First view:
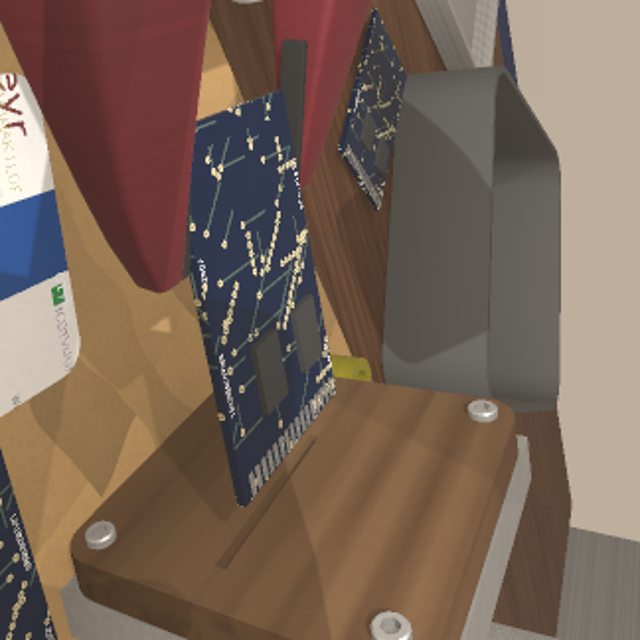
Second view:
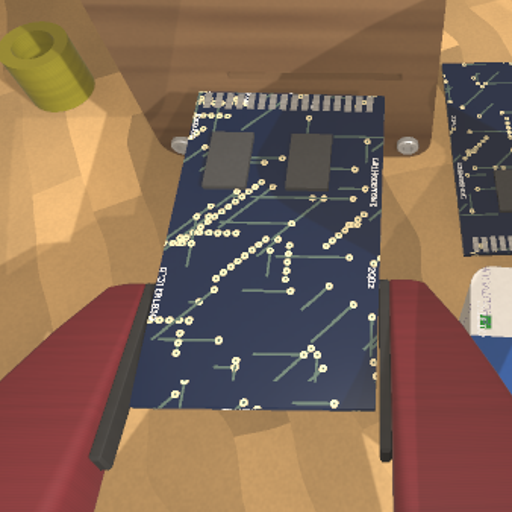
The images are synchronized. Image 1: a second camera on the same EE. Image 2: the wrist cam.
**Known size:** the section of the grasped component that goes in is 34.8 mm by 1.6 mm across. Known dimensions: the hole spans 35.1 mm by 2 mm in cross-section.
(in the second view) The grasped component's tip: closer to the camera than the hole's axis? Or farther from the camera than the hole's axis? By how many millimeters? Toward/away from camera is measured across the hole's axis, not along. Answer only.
Closer, 2.8 mm
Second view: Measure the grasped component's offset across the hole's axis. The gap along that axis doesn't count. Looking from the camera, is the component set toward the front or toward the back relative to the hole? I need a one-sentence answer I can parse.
It is set toward the front.
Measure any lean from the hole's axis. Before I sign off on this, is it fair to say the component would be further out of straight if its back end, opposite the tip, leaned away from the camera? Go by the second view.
Yes
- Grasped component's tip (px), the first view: [292, 443]
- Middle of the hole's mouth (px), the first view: [272, 494]
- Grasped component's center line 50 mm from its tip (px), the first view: [236, 153]
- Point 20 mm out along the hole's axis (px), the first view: [253, 387]
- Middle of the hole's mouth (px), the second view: [315, 76]
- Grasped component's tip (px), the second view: [293, 95]
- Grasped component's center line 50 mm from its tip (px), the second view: [259, 360]
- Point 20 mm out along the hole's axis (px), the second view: [309, 156]
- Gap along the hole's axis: 8.3 mm
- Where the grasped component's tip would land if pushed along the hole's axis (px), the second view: [296, 63]
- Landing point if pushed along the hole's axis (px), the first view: [299, 486]
